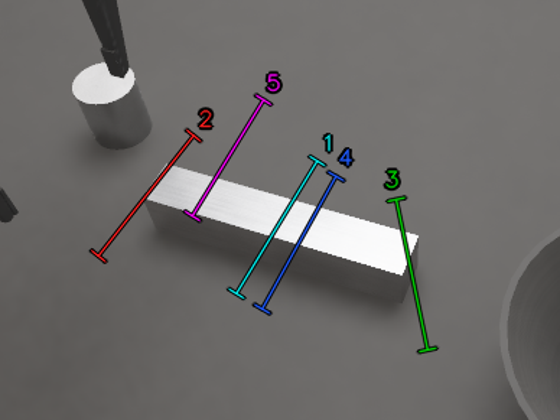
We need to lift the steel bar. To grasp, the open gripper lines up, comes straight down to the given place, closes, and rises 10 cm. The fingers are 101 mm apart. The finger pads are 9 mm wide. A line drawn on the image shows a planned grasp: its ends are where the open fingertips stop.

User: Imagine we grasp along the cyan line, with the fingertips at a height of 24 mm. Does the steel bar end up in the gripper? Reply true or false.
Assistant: true
